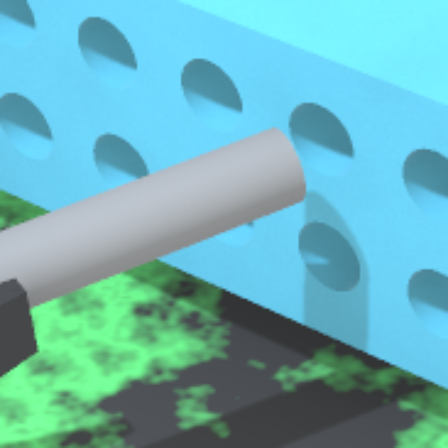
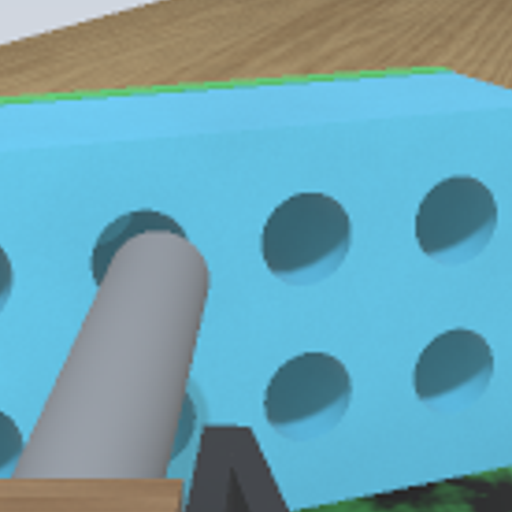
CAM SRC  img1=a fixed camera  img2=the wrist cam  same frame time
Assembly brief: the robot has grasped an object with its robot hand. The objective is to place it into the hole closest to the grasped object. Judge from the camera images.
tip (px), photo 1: (286, 165)
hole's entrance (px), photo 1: (321, 140)
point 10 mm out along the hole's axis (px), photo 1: (286, 165)
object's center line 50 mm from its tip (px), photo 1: (29, 264)
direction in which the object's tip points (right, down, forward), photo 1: [0.84, -0.40, 0.36]
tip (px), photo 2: (159, 279)
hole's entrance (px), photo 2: (141, 259)
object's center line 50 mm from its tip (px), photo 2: (97, 460)
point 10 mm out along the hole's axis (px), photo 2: (159, 279)
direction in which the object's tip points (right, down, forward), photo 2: [0.00, -0.25, 0.97]
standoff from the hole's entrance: 9.8 mm
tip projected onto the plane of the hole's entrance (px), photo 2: (141, 259)
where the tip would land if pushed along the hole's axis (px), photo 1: (321, 139)

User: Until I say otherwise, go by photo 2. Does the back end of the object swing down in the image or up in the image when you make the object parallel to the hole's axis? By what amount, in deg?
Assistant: up, 2.3 degrees

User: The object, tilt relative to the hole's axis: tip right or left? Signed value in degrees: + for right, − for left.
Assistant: 22.0

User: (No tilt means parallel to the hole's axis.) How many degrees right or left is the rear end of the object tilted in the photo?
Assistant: 22.0° left.

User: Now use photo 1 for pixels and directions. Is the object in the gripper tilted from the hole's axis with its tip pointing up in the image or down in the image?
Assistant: down

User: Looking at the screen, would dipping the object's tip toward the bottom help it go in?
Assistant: No
